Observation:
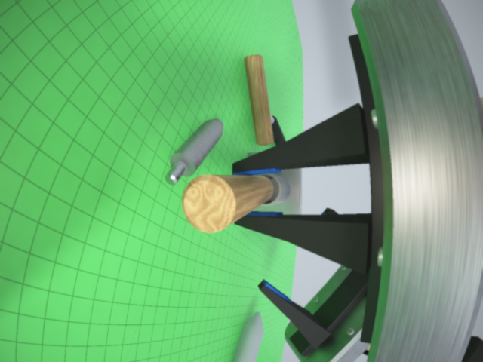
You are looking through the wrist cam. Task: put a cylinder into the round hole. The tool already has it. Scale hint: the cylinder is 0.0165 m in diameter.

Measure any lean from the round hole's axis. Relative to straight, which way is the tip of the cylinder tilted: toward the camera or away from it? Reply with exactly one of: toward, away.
away

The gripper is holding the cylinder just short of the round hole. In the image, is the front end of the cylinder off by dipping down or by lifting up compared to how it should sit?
up

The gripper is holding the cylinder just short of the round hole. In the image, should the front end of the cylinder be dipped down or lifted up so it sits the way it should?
down

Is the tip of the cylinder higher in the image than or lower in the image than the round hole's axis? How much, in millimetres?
0 mm

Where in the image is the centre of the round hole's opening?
(264, 189)

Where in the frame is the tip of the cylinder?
(260, 189)

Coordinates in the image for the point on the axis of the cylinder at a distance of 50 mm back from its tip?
(237, 195)

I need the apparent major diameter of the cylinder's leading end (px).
21 px

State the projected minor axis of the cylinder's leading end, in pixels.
21 px

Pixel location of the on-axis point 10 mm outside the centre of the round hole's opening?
(260, 189)

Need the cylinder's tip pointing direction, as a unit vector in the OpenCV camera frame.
[0.23, -0.02, 0.97]

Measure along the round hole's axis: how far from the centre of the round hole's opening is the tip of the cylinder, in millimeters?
8 mm

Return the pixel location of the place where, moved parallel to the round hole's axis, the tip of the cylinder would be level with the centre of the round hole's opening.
(263, 189)

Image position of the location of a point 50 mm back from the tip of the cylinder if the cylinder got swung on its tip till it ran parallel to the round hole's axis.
(226, 188)
